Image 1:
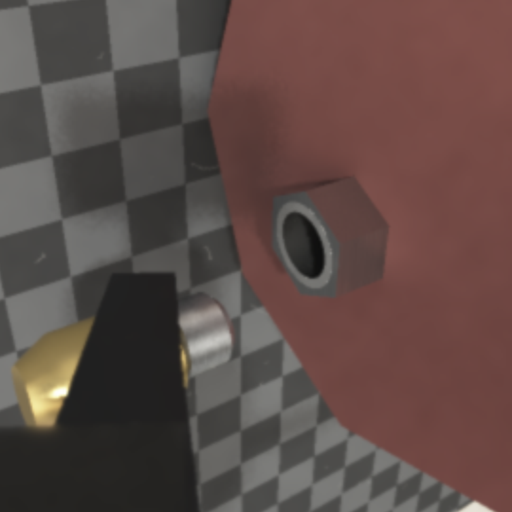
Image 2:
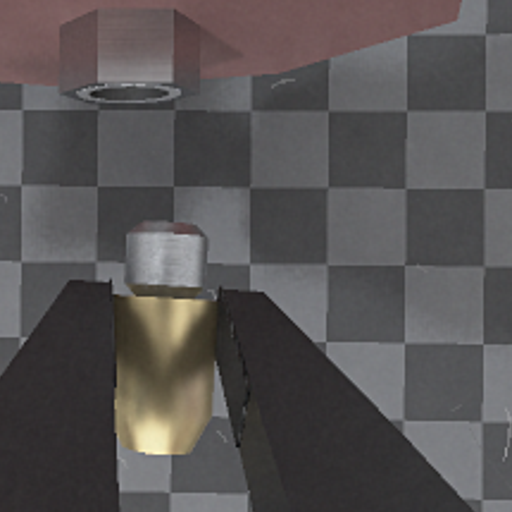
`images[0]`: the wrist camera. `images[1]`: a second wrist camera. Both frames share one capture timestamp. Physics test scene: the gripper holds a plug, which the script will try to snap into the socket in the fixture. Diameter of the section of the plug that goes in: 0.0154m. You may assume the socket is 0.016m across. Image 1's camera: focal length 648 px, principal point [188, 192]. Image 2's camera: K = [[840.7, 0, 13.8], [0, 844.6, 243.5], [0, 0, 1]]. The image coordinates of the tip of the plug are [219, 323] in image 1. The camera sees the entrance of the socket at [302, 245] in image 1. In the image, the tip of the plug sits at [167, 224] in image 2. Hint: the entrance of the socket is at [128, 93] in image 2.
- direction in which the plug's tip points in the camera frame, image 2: [0.06, -1.00, 0.05]
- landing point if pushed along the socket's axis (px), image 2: [169, 88]

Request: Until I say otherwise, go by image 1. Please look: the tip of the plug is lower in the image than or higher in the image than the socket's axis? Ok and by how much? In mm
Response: 10 mm lower

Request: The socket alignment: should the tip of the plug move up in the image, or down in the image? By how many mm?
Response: 10 mm up
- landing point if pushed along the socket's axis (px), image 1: [318, 284]

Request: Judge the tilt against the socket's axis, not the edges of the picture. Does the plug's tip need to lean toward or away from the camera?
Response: It needs to lean toward the camera.

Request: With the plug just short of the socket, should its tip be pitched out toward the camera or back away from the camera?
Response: Out toward the camera
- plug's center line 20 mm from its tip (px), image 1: [134, 357]
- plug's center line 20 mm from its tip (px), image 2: [162, 329]
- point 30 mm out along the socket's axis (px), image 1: [187, 286]
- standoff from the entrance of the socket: 26 mm

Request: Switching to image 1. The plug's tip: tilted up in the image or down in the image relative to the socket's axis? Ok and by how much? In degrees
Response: 0°
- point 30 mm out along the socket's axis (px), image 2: [127, 245]
